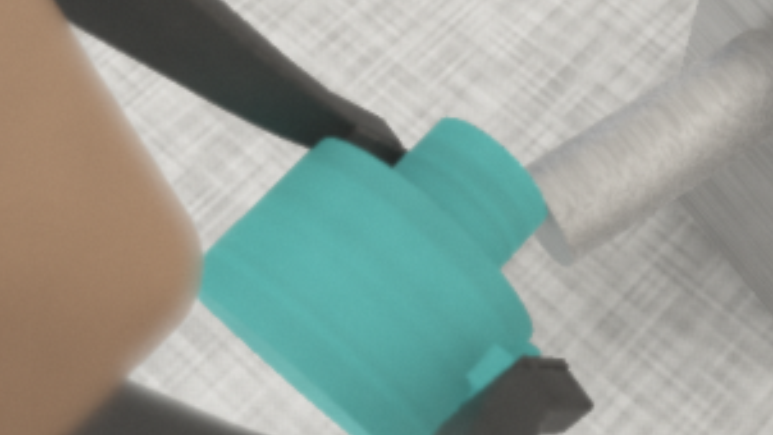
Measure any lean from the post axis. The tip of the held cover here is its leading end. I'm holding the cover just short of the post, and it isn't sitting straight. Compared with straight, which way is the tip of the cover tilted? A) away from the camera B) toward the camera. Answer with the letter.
A
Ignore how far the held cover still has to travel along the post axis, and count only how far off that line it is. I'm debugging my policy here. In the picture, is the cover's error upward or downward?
Upward
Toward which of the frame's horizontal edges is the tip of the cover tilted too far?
Toward the top edge
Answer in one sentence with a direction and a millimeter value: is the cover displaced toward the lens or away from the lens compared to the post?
It is displaced 3 mm toward the lens.
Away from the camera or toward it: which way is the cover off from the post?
toward
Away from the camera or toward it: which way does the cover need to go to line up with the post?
away
